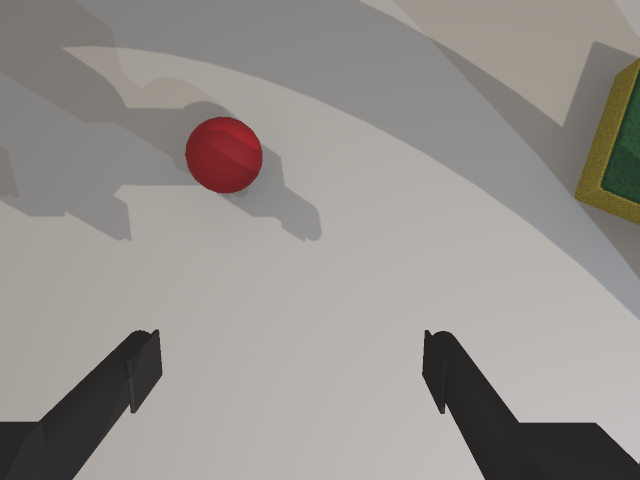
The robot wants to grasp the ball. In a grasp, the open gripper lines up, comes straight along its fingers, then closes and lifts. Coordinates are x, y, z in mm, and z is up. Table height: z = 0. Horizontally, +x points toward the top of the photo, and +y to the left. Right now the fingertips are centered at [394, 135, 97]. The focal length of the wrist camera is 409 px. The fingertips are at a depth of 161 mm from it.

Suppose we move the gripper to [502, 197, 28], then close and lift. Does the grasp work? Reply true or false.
true

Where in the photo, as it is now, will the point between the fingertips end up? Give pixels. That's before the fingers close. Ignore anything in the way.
[197, 153]

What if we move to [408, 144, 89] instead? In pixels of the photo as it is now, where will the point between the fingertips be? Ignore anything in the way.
[272, 315]

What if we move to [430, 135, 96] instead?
[293, 262]
